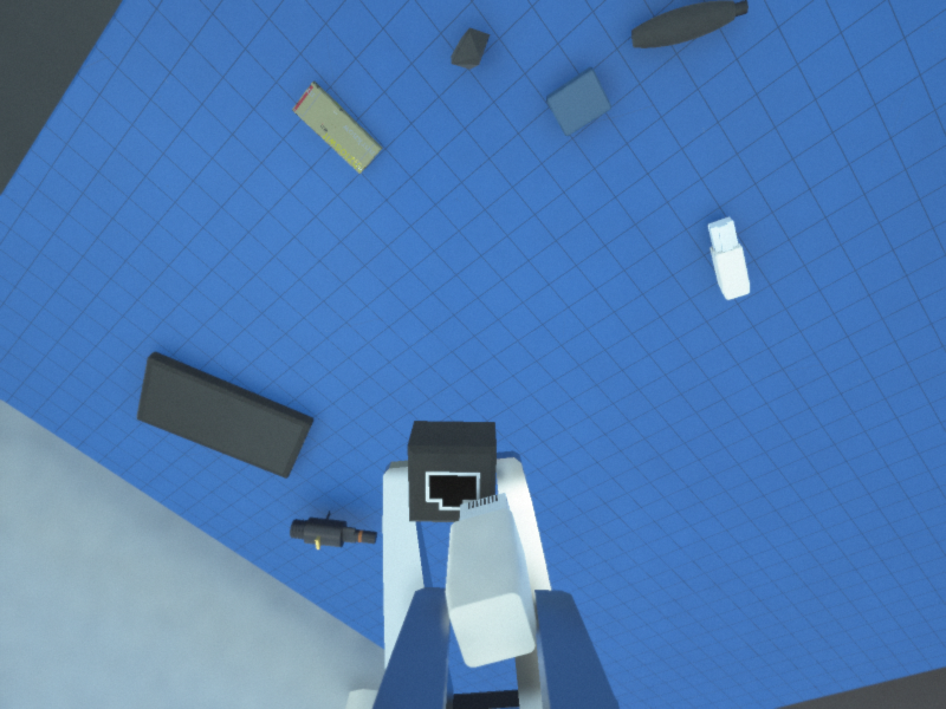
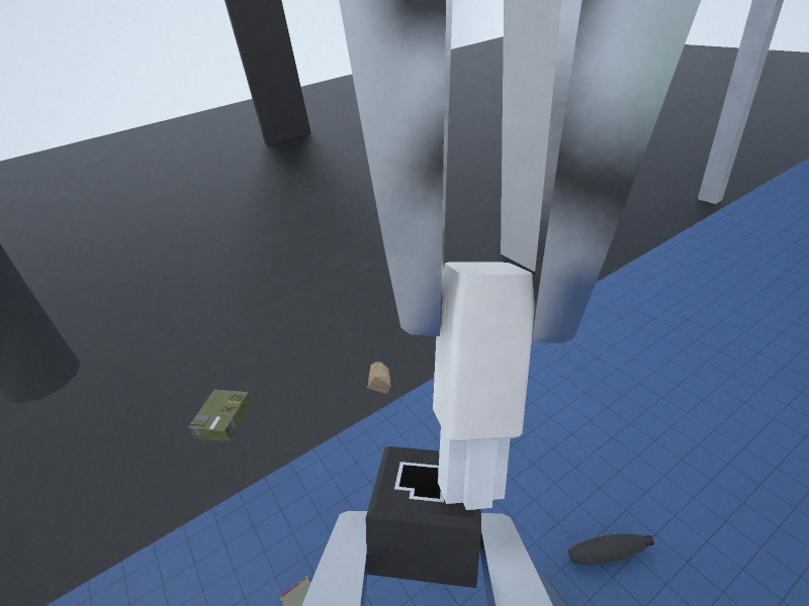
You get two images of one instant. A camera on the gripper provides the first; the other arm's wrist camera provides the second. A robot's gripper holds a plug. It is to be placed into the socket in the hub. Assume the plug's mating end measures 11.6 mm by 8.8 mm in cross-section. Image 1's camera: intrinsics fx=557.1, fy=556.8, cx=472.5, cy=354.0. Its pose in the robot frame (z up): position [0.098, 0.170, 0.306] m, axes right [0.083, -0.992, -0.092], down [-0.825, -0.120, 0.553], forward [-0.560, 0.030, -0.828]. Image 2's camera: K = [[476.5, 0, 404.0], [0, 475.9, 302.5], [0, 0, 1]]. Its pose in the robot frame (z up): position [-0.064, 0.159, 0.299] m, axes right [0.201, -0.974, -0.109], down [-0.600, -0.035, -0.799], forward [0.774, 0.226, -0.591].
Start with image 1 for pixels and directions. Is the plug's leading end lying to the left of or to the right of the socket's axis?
right
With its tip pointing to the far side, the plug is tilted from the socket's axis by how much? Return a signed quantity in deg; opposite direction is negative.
6
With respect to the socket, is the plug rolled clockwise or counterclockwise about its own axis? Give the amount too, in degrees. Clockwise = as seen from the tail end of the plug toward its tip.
17° counterclockwise
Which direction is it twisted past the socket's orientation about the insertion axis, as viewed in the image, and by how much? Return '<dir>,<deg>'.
counterclockwise,17
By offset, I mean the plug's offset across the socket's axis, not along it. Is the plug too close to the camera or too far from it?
Too far
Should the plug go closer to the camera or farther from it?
Closer
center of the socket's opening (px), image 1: (452, 487)
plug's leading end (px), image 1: (486, 509)
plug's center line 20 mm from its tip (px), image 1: (488, 552)
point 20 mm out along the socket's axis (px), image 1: (448, 535)
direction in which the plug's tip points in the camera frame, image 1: [0.00, -0.19, 0.98]
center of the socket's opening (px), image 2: (429, 478)
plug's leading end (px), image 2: (470, 491)
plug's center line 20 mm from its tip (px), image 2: (477, 398)
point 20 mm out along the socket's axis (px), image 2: (431, 396)
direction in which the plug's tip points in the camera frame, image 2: [-0.03, 0.97, 0.25]
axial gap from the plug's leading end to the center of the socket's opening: 2 mm
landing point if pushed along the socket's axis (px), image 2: (469, 499)
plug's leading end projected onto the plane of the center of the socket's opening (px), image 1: (486, 505)
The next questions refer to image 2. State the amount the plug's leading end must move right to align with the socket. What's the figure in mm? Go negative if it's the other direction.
-8
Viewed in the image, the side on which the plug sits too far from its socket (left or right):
Right
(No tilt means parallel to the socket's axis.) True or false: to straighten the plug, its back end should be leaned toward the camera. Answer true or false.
true
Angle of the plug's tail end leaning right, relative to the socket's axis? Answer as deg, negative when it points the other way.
0
